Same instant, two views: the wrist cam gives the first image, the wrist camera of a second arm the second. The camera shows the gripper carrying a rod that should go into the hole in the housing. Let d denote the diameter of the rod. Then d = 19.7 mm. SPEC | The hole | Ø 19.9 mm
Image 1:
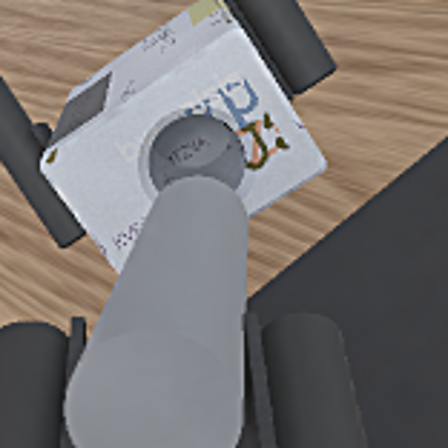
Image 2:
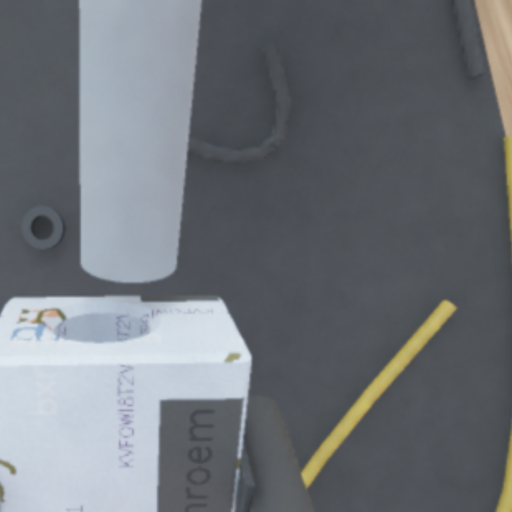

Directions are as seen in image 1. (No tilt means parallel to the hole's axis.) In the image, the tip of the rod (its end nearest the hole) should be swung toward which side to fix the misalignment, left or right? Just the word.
left
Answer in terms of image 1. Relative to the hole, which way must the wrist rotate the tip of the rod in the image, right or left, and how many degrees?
Left, 5 degrees
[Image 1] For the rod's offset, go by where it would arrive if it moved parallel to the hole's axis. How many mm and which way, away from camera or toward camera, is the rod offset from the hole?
10 mm away from the camera.
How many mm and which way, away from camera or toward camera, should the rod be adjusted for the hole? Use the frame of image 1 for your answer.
10 mm toward the camera.
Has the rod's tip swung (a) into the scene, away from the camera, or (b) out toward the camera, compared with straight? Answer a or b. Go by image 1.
a
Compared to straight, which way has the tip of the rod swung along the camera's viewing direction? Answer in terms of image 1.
Away from the camera
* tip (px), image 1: (197, 225)
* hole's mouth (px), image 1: (197, 165)
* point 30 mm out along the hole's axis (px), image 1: (205, 207)
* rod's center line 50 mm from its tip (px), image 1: (179, 302)
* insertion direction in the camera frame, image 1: [0.00, -0.37, 0.93]
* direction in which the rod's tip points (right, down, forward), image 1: [0.10, -0.30, 0.95]
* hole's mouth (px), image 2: (102, 320)
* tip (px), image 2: (128, 263)
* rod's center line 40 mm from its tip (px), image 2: (138, 34)
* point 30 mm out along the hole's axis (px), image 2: (98, 160)
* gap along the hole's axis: 9 mm
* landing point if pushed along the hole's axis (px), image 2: (128, 306)
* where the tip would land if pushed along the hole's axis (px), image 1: (195, 211)
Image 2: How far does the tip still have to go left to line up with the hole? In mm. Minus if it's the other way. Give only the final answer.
+6
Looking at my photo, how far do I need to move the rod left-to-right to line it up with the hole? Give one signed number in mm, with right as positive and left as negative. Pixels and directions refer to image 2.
-6 mm
